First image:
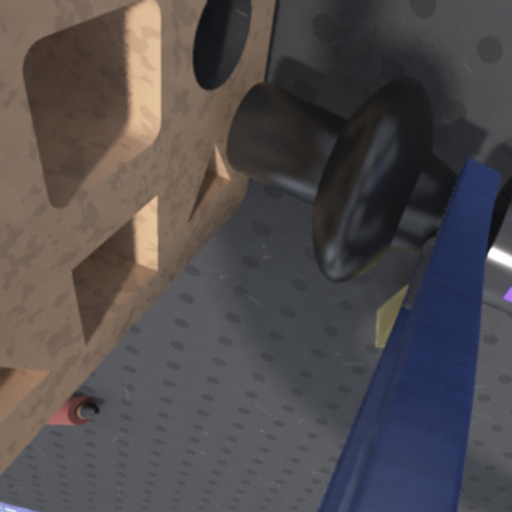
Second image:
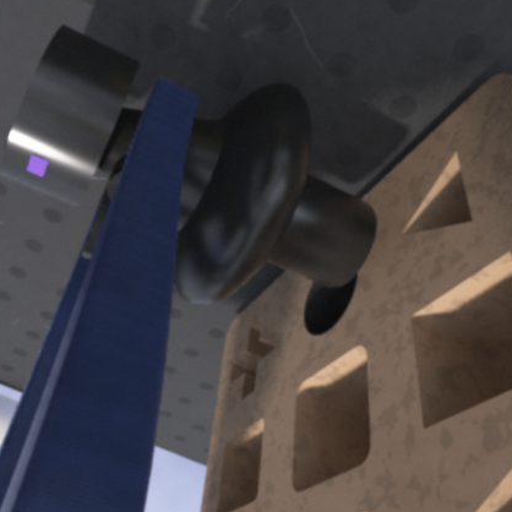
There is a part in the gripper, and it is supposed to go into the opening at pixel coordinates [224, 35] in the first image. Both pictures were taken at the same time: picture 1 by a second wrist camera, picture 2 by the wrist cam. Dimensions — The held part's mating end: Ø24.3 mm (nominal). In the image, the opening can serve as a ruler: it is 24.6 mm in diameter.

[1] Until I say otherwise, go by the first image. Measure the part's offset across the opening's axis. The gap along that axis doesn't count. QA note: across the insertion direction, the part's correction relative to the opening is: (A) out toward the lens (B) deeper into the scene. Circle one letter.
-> A

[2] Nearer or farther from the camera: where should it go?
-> nearer

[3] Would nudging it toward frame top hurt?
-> No

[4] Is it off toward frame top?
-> No

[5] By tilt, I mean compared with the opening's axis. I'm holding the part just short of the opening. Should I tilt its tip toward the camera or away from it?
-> Toward the camera.

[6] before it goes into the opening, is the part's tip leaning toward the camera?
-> no

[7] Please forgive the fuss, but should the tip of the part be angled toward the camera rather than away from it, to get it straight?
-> Yes
